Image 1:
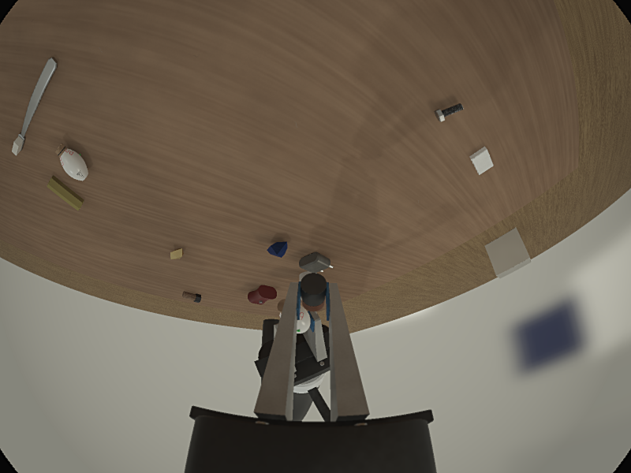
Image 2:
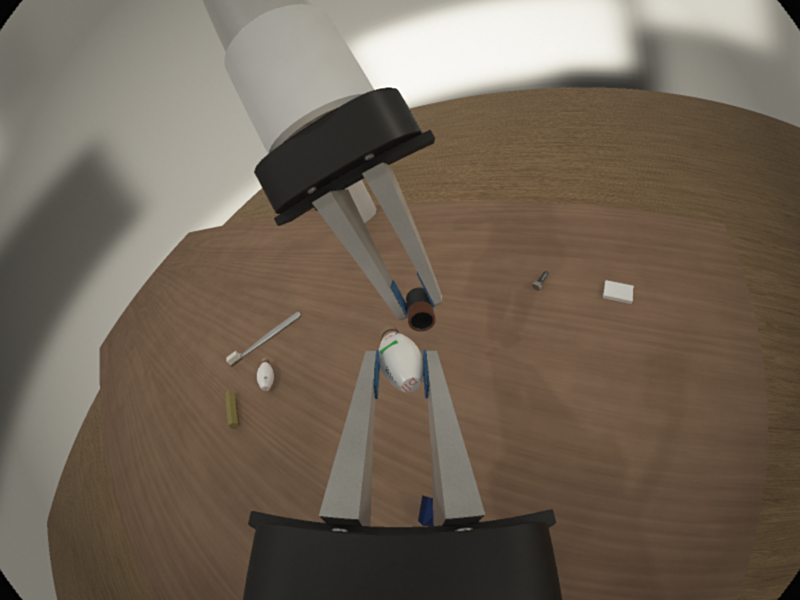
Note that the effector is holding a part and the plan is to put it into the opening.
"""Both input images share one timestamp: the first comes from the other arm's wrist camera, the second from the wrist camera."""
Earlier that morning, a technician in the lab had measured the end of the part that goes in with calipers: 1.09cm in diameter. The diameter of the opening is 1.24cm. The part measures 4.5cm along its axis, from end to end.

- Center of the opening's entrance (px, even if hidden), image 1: [313, 301]
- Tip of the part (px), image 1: [284, 305]
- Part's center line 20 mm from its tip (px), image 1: [293, 316]
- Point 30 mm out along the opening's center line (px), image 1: [313, 317]
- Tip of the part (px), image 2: [388, 332]
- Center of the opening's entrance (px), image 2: [421, 321]
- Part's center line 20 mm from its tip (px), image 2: [397, 353]
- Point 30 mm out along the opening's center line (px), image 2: [427, 358]
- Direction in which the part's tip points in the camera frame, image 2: [-0.26, -0.47, 0.84]
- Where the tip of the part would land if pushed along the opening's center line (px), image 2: [388, 330]
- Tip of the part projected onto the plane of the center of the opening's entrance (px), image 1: [283, 304]
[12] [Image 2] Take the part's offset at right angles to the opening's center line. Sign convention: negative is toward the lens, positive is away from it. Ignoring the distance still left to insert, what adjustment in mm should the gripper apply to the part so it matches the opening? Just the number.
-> -5.4
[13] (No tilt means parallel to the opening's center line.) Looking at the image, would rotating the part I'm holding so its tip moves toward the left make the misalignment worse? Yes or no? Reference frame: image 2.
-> Yes
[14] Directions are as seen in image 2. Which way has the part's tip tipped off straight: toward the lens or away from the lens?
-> Away from the lens, by 5°.
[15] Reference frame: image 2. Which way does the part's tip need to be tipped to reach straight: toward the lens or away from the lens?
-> Toward the lens, by 5°.
